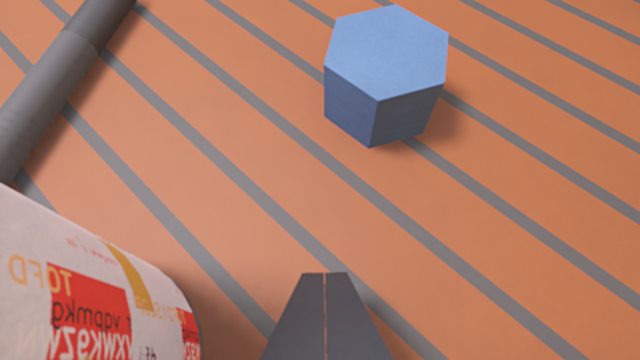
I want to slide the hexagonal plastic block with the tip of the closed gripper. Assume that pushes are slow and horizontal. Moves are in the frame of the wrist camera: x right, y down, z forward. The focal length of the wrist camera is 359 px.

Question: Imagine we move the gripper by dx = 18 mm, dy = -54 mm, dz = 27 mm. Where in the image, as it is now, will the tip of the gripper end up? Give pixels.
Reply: (374, 104)

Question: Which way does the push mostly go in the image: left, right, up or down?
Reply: up

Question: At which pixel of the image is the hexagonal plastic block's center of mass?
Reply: (381, 78)

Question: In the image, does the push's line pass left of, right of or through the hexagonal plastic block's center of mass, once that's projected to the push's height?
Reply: Through it

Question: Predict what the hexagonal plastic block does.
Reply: It slides along with almost no turn.

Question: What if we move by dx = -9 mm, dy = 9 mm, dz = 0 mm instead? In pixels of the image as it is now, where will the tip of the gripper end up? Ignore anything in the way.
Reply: (292, 312)

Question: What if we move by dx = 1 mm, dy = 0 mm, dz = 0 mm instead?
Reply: (328, 279)

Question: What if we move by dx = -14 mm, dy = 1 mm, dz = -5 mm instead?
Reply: (269, 290)

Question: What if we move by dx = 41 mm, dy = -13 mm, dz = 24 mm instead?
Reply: (443, 223)
